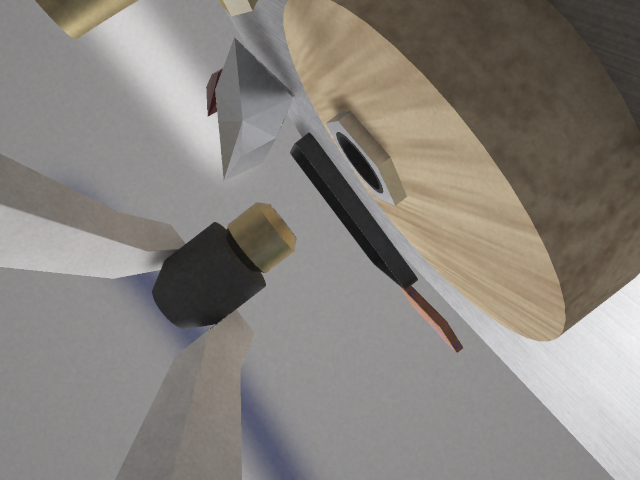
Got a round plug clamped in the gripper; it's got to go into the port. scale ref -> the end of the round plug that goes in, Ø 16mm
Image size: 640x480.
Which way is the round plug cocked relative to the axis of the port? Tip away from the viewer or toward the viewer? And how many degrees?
0.0 degrees
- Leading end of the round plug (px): (283, 221)
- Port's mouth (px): (359, 163)
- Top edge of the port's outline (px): (339, 137)
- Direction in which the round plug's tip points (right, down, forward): [0.79, -0.61, 0.00]

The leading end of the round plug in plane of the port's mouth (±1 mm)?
No
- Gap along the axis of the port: 24.7 mm
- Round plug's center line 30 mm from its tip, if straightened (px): (191, 292)
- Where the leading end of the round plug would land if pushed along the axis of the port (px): (358, 162)
